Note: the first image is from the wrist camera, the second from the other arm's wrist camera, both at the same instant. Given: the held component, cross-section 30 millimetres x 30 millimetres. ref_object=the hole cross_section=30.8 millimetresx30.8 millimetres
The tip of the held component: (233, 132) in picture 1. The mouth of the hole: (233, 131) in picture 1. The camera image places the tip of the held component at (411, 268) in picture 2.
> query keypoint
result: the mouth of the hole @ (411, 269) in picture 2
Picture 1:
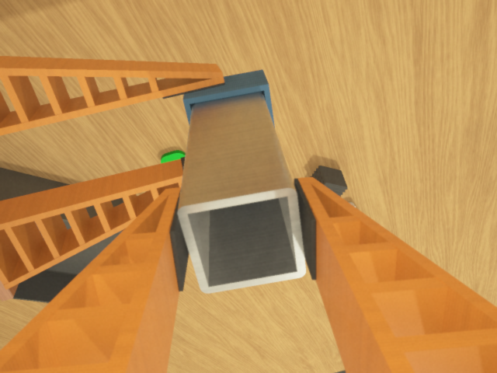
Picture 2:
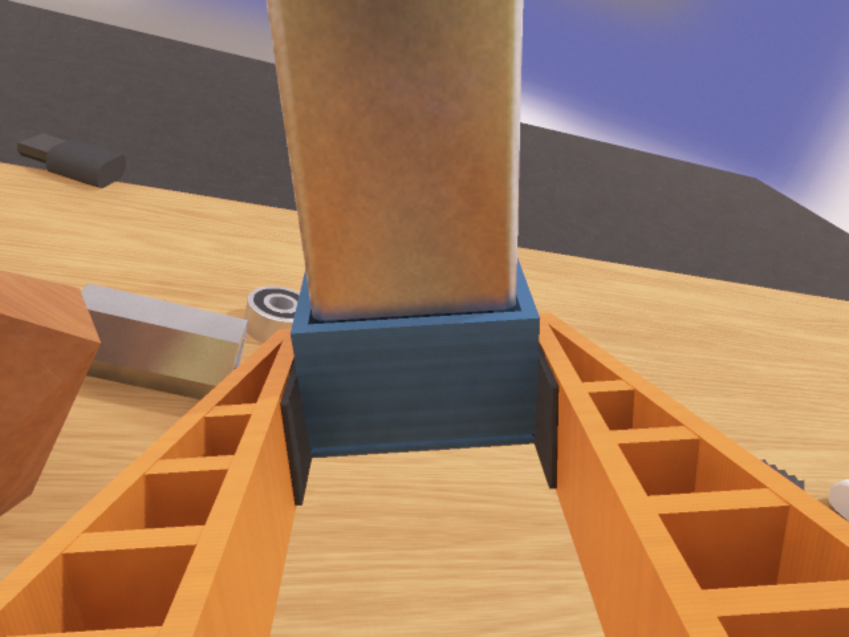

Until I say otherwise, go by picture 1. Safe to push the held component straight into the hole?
Yes. It's lined up and straight, so guide it straight in.

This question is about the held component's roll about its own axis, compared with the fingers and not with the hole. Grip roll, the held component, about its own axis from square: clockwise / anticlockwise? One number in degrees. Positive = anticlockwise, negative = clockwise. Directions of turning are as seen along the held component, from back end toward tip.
5.8
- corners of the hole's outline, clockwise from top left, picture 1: (189, 104), (264, 90), (273, 157), (205, 169)
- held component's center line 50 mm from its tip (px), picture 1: (240, 193)
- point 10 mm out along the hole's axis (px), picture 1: (234, 141)
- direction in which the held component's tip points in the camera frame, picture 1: [-0.07, -0.50, 0.86]
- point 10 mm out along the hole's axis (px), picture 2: (408, 212)
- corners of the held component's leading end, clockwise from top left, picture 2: (326, 236), (492, 226), (518, 308), (310, 321)
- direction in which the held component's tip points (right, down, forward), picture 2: [0.05, 0.86, 0.50]
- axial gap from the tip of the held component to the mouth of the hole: 0.0002 m
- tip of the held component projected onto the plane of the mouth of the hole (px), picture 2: (411, 269)
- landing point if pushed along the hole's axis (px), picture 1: (233, 131)

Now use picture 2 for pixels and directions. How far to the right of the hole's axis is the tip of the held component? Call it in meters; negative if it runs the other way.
0.0000
